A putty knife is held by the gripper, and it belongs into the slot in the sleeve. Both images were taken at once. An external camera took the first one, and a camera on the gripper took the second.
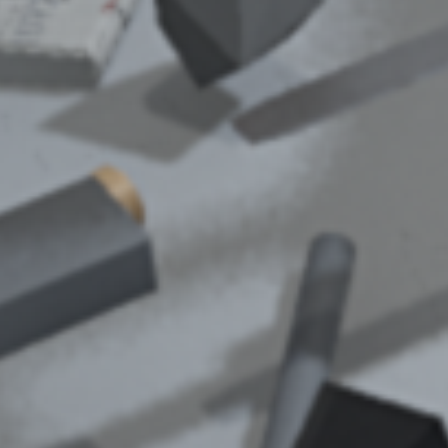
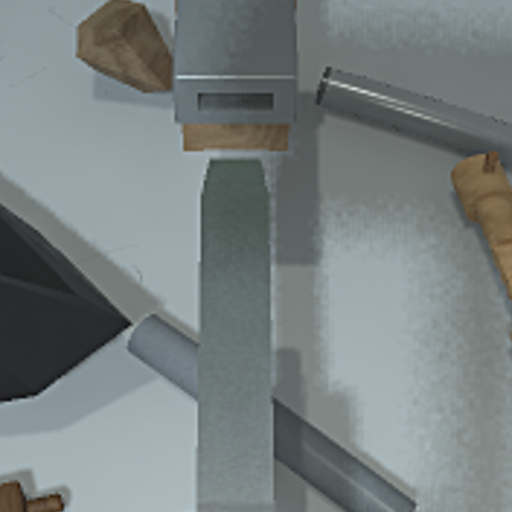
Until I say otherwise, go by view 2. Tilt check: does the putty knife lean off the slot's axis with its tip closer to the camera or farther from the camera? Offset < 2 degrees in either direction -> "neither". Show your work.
If it were straight, the putty knife would be seen about 48° from end-on
It's seen about 48° from end-on
Its rear end leans 48 - 48 = 0°
Final answer: neither

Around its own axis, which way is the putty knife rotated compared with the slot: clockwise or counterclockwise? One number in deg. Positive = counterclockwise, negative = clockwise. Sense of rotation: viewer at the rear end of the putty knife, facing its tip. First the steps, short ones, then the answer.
Across its tip, its midline runs from (209, 159) to (260, 159)
Matched to the slot, that would run from (209, 159) to (260, 159)
So it's rolled about 0°
Final answer: 0

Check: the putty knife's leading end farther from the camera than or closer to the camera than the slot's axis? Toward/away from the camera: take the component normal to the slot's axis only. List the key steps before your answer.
View 2: tip at (234, 159), slot at (235, 101)
View 1: tip at (240, 133), slot at (126, 231)
Let g be the gap along the axis, d the offset away from view 2's camera, and s the offset to the right in view 2
s ≈ -0.1 mm
In view 2 it looks 9.6 mm out along the axis: 0.71 g + 0.71 d = 9.6
In view 1 it looks 25.6 mm out along the axis: 0.95 g - 0.2 d - 0.23 s = 25.6
Solving: g = 24.6 mm, d = -11.1 mm
Final answer: closer

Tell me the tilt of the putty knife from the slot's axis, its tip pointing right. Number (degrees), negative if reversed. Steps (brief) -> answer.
Tip at (234, 159)
50 mm back along its center line: (235, 426)
If it were straight, that would be at (234, 426)
The difference has a component of 0.2 px right
At about 7.24 px/mm, that's 0.2 / 7.24 = 0.0 mm
Its rear end leans asin(0.0 / 50) = 0° that way
Final answer: 0
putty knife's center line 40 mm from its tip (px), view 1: (427, 54)
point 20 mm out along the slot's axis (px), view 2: (235, 181)
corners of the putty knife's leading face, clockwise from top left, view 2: (209, 158), (260, 158), (260, 160), (209, 160)
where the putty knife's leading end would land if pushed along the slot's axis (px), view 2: (234, 59)
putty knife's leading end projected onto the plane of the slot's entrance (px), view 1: (119, 183)
